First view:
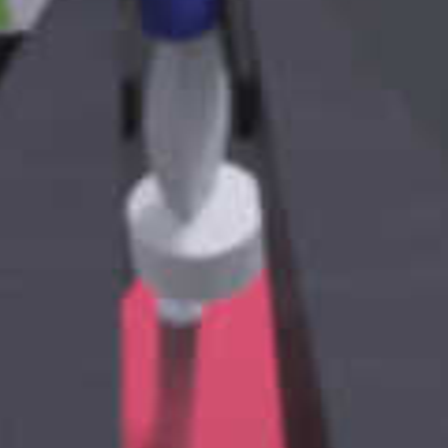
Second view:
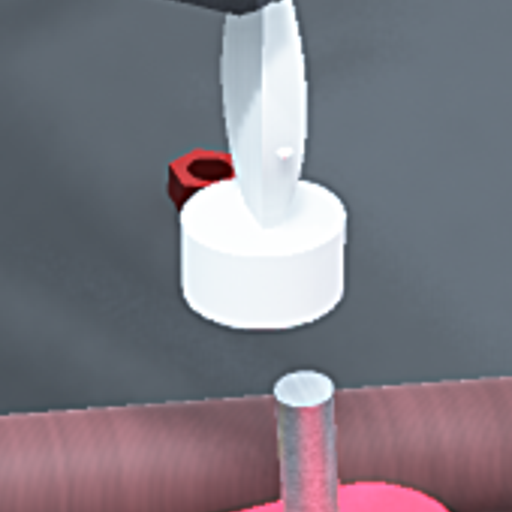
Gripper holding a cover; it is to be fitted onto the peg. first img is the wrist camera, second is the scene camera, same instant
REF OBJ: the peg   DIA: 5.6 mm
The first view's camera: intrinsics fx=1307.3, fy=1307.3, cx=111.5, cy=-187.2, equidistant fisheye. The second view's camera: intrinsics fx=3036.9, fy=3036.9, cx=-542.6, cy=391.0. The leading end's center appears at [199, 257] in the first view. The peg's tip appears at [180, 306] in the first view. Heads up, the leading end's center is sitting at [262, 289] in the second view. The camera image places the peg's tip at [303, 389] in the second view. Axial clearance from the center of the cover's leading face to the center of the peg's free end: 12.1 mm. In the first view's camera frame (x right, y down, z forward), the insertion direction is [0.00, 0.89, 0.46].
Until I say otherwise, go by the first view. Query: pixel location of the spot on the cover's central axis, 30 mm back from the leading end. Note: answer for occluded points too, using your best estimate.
[182, 57]
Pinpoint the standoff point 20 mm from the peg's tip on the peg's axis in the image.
[185, 191]
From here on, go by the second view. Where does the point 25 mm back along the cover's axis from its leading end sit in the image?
[263, 61]
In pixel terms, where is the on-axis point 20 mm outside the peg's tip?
[293, 225]
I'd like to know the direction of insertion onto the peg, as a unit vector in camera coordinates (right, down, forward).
[0.21, 0.78, 0.59]
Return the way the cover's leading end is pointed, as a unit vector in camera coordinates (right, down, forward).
[0.14, 0.83, 0.54]
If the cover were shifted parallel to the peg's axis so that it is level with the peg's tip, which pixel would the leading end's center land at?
[269, 386]
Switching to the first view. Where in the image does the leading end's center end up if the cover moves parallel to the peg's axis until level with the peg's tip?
[195, 324]
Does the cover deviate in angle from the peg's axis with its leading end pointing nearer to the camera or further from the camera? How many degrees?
further, 1°
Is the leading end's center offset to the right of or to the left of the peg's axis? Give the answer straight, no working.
right
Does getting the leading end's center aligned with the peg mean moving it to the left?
yes
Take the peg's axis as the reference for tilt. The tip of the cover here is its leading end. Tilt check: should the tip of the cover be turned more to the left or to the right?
left
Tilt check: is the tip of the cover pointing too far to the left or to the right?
right
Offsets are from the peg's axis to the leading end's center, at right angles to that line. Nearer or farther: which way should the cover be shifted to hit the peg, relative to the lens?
Farther
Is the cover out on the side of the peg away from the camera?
No
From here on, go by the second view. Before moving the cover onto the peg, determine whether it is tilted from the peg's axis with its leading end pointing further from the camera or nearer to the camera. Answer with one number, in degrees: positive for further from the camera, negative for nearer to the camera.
-4
